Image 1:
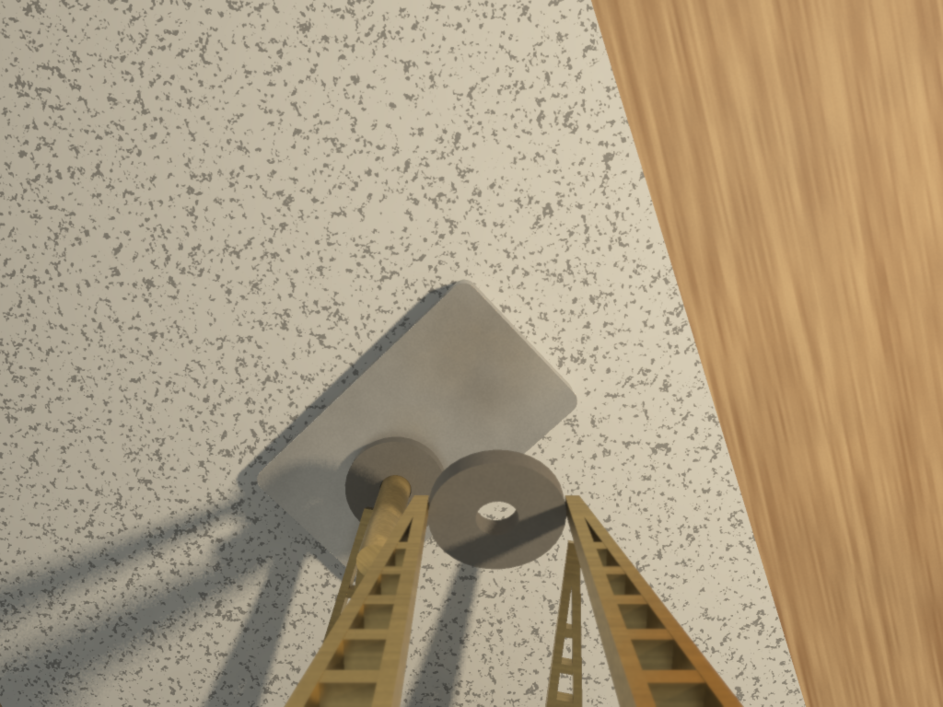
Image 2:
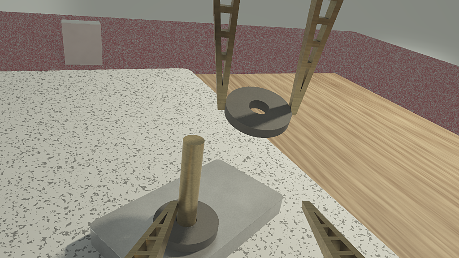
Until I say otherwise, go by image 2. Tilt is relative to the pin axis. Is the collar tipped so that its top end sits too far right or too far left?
right
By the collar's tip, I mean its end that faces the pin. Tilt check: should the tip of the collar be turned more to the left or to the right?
right
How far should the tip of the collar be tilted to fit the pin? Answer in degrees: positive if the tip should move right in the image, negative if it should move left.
+3.5°
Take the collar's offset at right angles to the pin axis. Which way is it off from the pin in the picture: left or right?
Right
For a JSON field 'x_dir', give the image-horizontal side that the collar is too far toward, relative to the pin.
right
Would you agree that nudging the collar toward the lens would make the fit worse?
No
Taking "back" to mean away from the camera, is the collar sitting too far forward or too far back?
too far back
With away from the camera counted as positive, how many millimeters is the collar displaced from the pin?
27.1 mm
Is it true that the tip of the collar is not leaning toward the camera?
Yes
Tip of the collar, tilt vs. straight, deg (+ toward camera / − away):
-15.8°
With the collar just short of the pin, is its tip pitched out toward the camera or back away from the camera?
Back away from the camera
